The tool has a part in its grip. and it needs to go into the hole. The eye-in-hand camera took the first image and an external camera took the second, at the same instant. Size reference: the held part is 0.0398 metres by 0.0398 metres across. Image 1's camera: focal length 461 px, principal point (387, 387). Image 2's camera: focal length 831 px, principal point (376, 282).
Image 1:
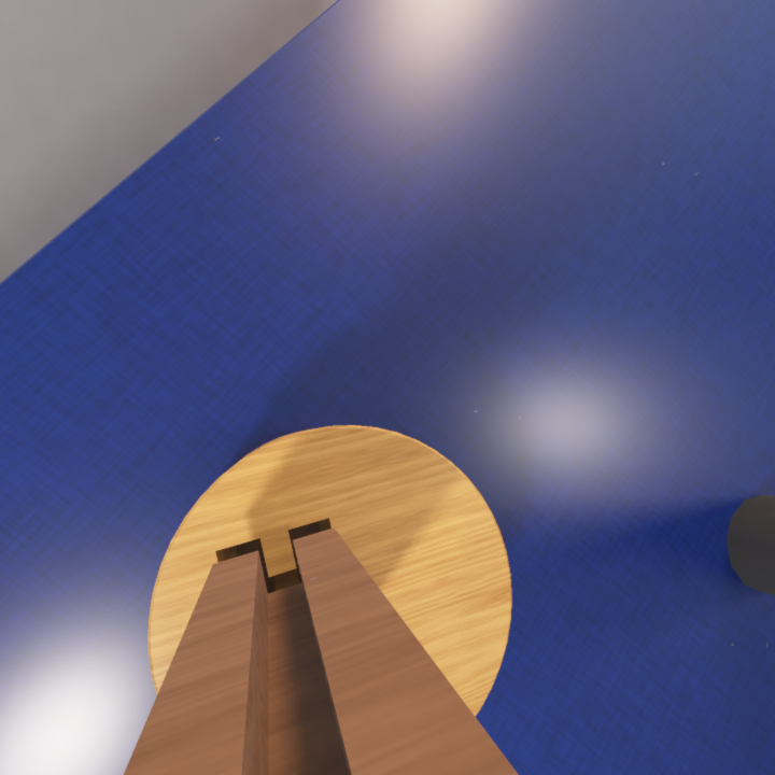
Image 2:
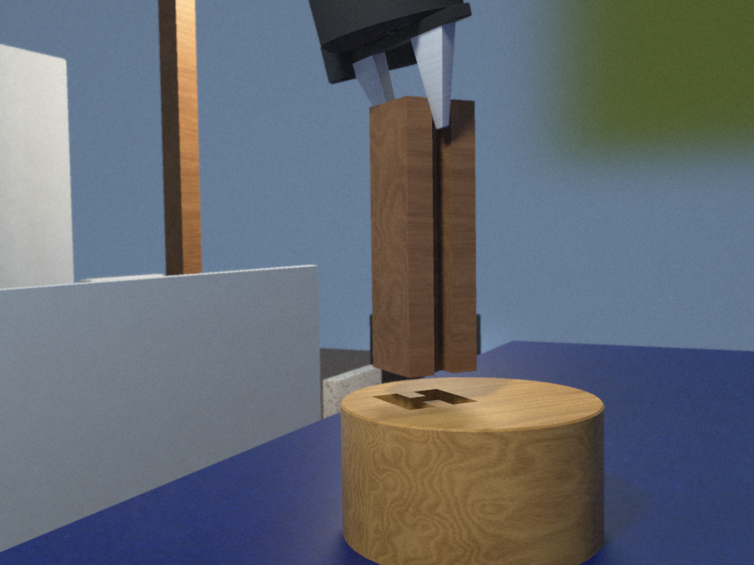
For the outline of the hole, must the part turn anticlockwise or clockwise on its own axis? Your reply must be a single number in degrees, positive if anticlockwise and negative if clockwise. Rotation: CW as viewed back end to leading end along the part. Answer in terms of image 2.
0
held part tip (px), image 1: (288, 605)
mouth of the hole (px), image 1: (286, 589)
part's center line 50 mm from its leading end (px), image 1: (299, 683)
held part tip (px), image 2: (423, 368)
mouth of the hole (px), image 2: (423, 398)
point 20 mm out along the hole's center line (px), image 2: (423, 361)
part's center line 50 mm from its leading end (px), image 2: (422, 274)
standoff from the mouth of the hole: 16 mm
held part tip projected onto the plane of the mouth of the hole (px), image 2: (424, 398)
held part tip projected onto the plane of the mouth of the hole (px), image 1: (286, 589)
